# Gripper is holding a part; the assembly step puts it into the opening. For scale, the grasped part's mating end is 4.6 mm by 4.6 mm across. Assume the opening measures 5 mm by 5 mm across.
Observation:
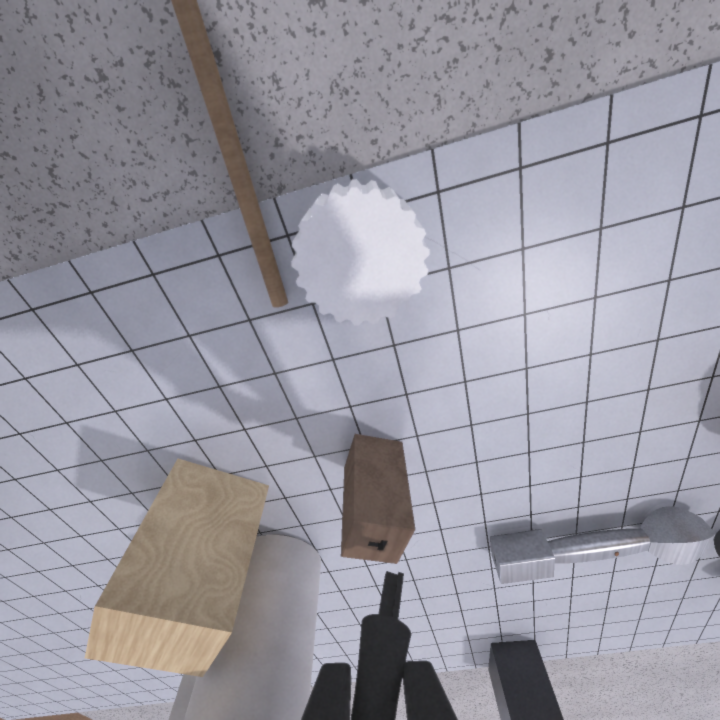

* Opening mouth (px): x=376, y=544
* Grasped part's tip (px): x=393, y=575
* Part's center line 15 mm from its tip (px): x=384, y=637
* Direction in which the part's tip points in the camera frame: [0.22, -0.47, 0.85]
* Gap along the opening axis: 6.4 mm
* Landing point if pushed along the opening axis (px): x=391, y=551

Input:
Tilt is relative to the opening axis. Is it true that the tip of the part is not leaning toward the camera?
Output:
Yes

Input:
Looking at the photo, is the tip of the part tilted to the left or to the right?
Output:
To the right.

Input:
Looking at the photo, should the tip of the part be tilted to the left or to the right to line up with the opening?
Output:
To the left.

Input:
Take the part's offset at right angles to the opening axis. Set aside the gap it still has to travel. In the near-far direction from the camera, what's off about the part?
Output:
It's too far from the camera.

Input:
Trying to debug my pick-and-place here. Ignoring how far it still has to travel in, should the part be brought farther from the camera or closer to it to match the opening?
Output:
Closer
